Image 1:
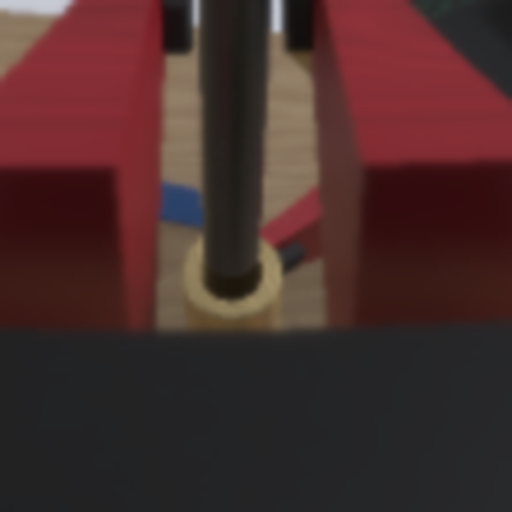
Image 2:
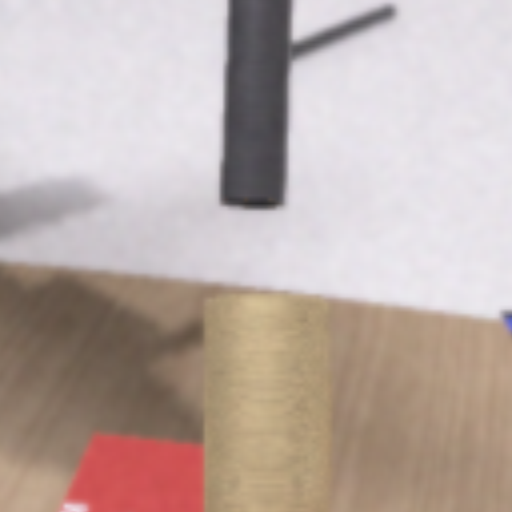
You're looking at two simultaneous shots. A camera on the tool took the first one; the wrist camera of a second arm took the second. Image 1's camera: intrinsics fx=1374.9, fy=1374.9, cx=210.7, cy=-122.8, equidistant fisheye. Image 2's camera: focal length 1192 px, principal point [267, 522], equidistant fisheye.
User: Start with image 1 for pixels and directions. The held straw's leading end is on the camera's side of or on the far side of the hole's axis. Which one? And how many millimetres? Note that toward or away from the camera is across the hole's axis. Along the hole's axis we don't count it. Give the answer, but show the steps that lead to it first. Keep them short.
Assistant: Image 1: tip at [231, 251], hole at [231, 272]
Image 2: tip at [252, 204], hole at [267, 301]
Let g be the gap along the axis, d the offset away from image 1's camera, and s the offset to the right in image 1
s ≈ 0.0 mm
In image 1 it looks 2.7 mm out along the axis: 0.41 g + 0.91 d = 2.7
In image 2 it looks 10.5 mm out along the axis: 0.99 g + 0.08 d + 0.1 s = 10.5
Solving: g = 10.8 mm, d = -1.9 mm
So: camera's side, 1.9 mm

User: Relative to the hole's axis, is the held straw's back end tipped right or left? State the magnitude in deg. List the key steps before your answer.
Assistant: Tip at [231, 251]
30 mm back along its center line: [233, 119]
If it were straight, that would be at [228, 133]
The difference has a component of 5.3 px right
At about 9.3 px/mm, that's 5.3 / 9.3 = 0.6 mm
Its back end leans asin(0.6 / 30) = 1° that way, so its tip points left
So: right, 1 degree

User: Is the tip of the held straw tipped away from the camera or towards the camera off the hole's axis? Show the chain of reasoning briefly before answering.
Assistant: If it were straight, the held straw would be seen about 25° from end-on
It's seen about 28° from end-on
Its back end leans 28 - 25 = 3° away from the camera, so its tip points towards the camera
So: towards
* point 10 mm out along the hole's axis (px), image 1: [230, 240]
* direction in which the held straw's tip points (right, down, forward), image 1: [0.00, 0.69, 0.72]
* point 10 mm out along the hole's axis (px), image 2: [267, 208]
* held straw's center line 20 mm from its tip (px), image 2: [259, 26]
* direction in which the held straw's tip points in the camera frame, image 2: [-0.03, 0.99, 0.10]
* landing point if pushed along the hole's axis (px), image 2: [252, 302]
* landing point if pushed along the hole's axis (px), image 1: [232, 285]

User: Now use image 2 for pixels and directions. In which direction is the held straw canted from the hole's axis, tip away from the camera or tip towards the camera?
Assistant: away

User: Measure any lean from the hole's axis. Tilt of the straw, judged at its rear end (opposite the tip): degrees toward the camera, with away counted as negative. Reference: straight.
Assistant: 3°

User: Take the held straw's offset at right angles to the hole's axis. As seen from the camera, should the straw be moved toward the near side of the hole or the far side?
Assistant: near

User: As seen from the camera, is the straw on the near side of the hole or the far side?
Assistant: far
